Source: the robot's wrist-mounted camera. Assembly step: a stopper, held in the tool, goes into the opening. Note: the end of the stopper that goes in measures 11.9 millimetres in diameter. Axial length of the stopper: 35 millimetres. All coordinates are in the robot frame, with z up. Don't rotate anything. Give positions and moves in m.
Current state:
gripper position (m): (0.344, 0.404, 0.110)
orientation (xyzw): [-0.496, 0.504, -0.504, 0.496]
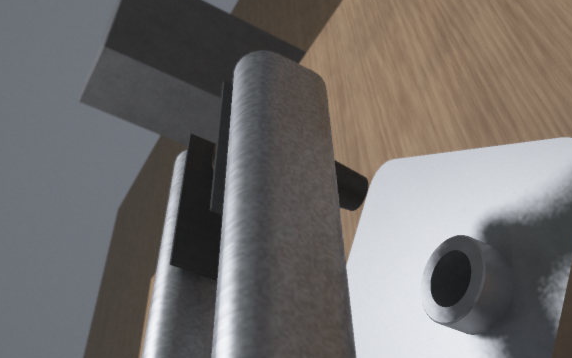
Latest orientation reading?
[-0.496, 0.504, -0.504, 0.496]
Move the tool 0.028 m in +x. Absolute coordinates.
(0.372, 0.404, 0.110)
